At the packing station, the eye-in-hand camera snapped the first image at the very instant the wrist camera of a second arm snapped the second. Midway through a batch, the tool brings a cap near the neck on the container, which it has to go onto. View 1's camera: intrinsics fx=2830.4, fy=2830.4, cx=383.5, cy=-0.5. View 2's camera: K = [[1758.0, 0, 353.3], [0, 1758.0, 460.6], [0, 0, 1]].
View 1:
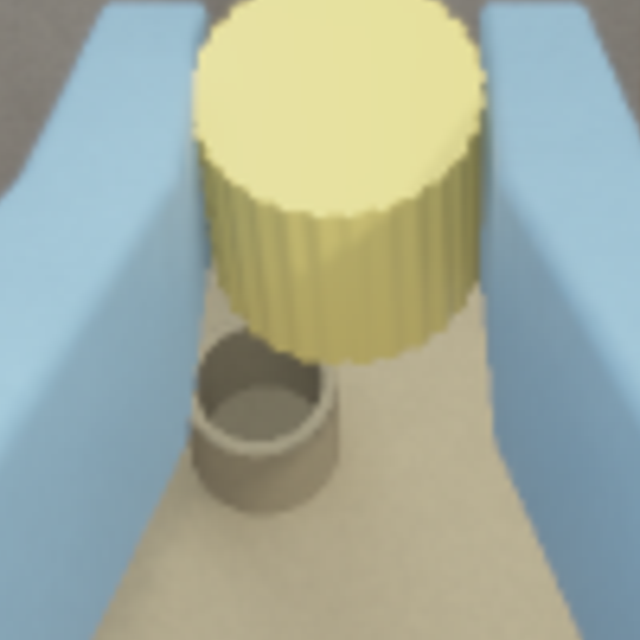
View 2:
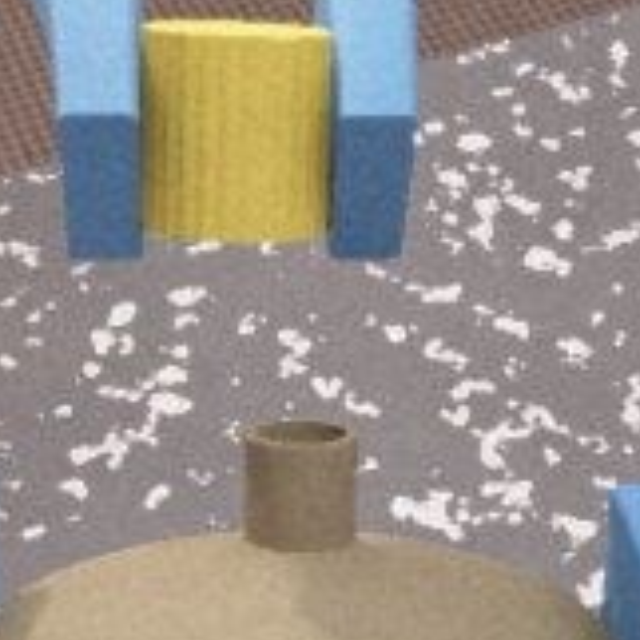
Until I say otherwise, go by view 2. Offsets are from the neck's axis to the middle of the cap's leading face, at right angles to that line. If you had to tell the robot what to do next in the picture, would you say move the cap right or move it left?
I'd say move it right.
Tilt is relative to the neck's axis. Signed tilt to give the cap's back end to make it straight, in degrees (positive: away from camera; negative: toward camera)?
+2.4°
